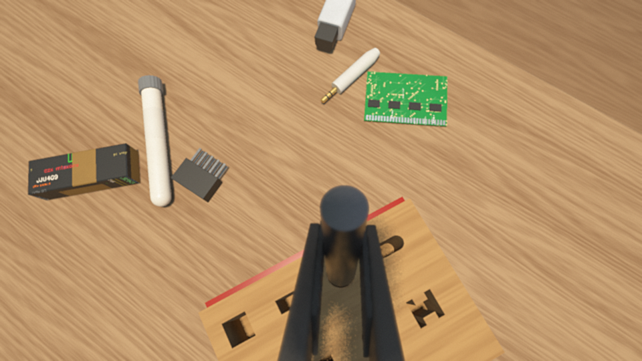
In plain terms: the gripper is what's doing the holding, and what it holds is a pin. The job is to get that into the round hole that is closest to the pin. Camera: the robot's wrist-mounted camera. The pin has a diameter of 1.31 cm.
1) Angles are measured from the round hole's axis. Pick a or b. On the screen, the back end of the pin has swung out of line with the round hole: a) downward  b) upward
b
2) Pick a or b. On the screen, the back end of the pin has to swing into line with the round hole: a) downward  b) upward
a
